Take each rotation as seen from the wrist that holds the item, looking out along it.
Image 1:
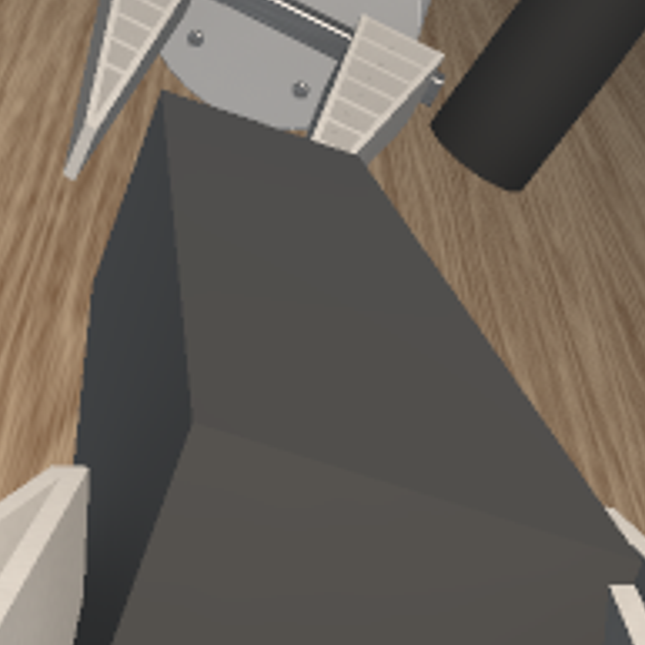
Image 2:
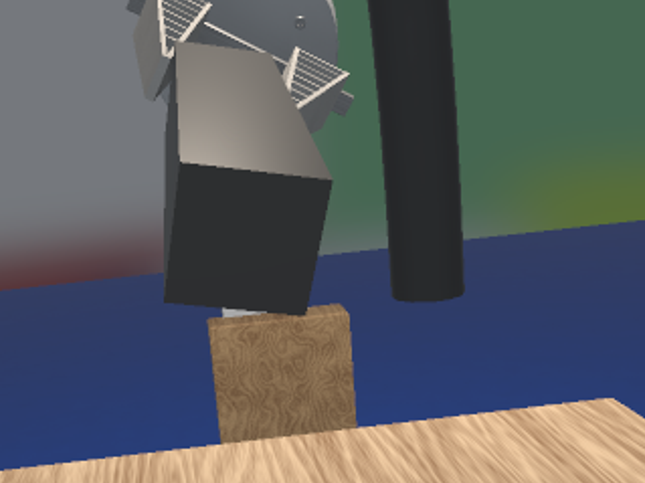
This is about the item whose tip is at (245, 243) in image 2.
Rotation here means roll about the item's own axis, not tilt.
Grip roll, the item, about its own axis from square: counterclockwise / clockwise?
clockwise
